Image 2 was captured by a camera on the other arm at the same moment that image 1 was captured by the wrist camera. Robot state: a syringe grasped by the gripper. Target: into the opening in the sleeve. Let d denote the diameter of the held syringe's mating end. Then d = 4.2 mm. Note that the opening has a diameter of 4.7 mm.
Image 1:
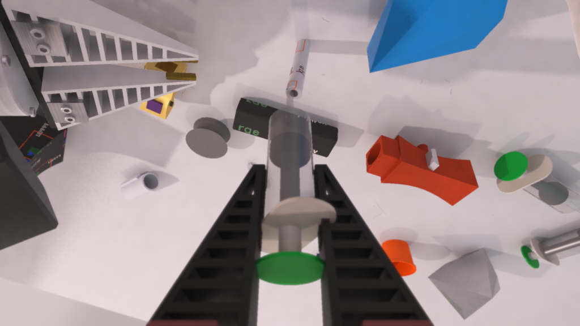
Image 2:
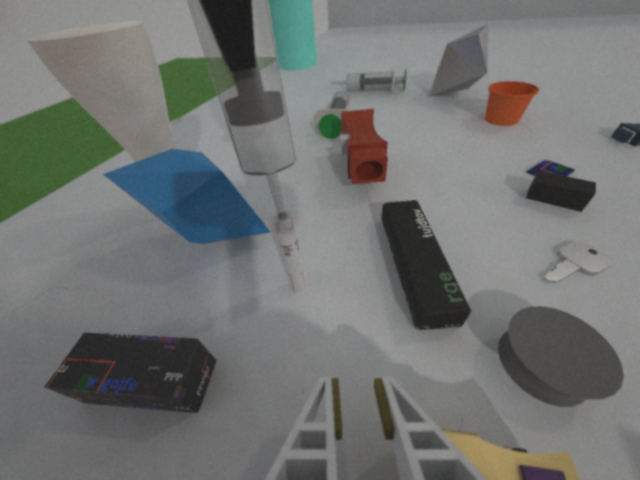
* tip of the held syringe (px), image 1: (290, 93)
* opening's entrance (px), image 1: (293, 93)
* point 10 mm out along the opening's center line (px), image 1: (291, 105)
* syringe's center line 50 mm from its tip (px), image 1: (290, 164)
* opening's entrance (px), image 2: (282, 215)
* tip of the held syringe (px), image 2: (282, 217)
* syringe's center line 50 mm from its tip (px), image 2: (248, 80)
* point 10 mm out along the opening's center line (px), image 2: (277, 196)
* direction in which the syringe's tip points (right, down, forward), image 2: [0.13, 0.78, 0.61]
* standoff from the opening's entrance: 0.4 mm
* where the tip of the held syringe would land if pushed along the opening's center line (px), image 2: (282, 218)
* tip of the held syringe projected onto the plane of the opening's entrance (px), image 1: (290, 92)

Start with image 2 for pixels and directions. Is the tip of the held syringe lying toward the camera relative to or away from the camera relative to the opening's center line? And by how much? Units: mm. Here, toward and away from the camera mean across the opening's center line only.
toward, 1.9 mm

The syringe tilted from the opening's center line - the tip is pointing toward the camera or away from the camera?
toward

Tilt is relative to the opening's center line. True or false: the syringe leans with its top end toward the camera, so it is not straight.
False
